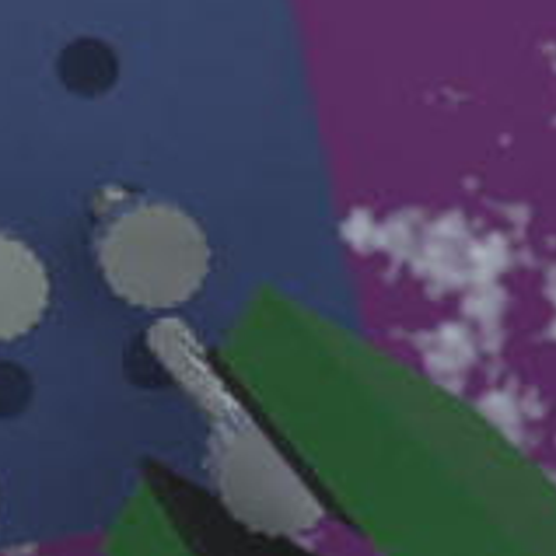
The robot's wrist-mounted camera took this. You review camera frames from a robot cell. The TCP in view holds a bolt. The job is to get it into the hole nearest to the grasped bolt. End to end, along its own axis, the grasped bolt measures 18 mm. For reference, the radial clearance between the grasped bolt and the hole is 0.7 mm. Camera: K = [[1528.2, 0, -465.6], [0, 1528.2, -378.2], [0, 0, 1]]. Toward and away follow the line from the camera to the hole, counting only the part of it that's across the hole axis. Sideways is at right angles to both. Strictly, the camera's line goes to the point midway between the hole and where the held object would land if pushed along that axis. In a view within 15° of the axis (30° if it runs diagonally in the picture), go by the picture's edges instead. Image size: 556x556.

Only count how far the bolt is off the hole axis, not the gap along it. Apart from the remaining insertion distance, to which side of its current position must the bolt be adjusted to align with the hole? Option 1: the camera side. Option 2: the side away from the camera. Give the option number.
2
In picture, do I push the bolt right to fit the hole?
No
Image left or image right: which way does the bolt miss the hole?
Image right
